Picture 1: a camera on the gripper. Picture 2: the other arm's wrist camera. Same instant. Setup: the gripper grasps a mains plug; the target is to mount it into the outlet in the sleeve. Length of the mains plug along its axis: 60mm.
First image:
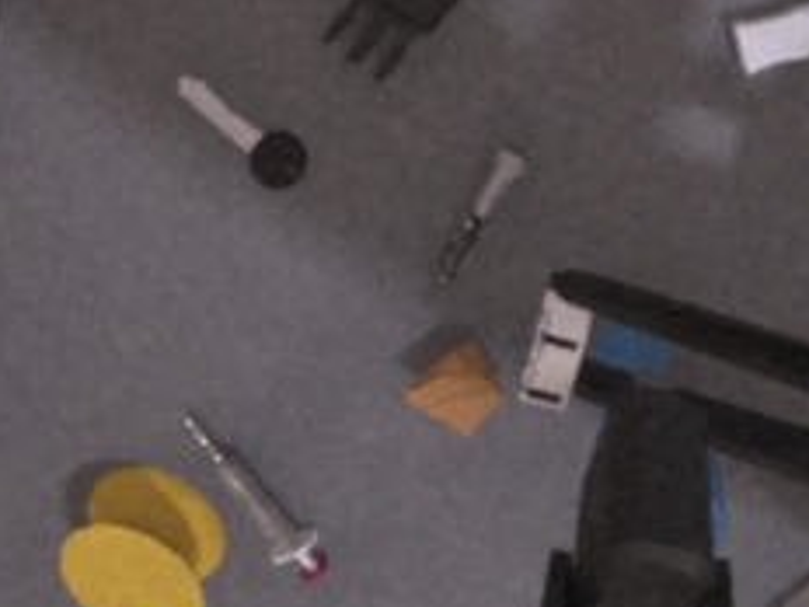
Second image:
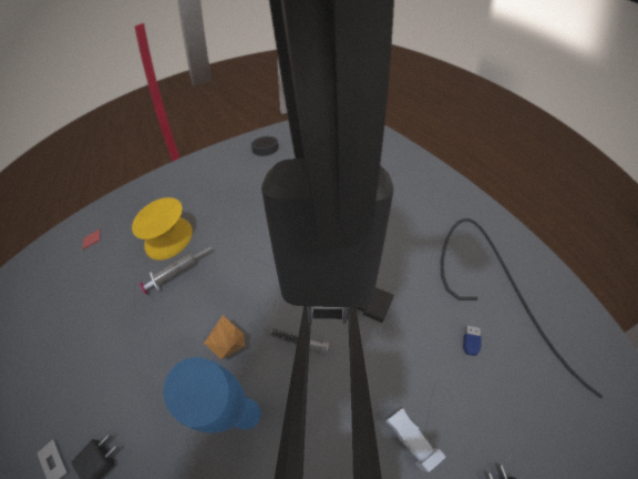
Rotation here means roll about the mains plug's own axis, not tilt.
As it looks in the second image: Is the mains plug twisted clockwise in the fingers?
Yes

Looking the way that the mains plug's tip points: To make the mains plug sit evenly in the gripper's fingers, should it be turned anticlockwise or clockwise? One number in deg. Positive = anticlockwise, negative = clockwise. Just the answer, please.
+16

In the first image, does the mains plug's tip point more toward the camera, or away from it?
Away
